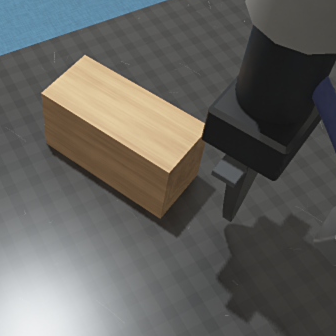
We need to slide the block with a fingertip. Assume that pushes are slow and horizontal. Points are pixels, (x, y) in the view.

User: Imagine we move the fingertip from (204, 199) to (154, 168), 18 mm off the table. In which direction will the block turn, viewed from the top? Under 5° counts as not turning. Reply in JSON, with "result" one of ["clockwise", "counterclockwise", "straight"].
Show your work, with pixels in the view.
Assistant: In the view, it goes mostly left.
The center of mass is at (121, 135). Projected to the push's height, it's at (120, 147).
The push's line passes through the center of mass.
Pushing left, through the center of mass, slides it with almost no turn.
Answer: {"result": "straight"}
